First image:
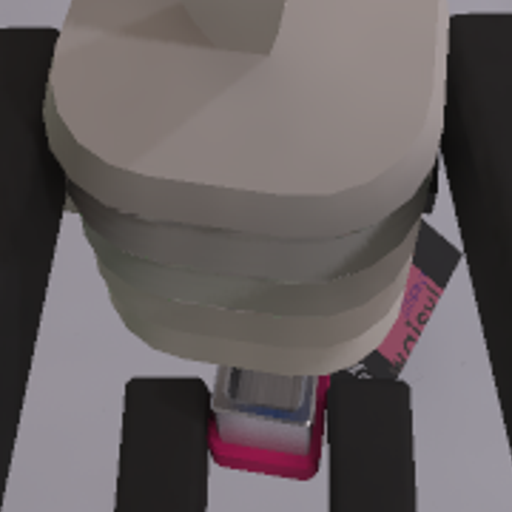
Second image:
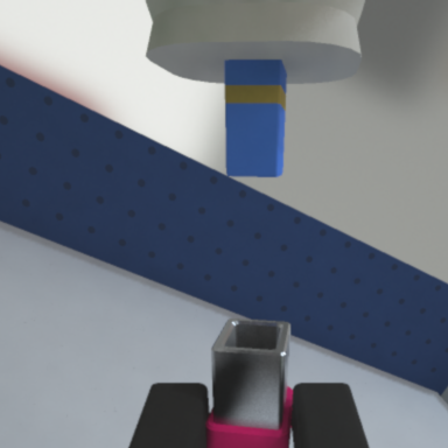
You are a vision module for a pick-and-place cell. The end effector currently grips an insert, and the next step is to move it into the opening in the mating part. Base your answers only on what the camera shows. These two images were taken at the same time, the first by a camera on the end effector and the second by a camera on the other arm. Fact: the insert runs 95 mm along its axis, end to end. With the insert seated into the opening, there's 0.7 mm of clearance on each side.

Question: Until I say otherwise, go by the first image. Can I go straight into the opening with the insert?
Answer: Yes. It's lined up and straight, so push it straight in.
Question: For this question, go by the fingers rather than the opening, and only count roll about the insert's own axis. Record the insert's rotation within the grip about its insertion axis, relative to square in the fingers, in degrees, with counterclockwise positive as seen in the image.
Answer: -11°
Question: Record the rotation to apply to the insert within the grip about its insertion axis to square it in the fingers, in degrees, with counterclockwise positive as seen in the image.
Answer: +11°
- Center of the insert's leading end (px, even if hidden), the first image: x=265, y=271
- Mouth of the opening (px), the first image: x=269, y=354
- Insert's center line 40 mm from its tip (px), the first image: x=254, y=81
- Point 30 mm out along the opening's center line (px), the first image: x=264, y=266
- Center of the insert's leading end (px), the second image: x=256, y=175
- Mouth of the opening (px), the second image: x=253, y=333
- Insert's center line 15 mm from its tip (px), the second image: x=257, y=64
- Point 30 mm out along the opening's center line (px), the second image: x=256, y=160
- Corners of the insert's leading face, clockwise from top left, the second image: x=227, y=176, x=239, y=174, x=281, y=175, x=276, y=177
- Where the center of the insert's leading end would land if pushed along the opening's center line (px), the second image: x=253, y=333
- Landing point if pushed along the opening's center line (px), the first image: x=269, y=352
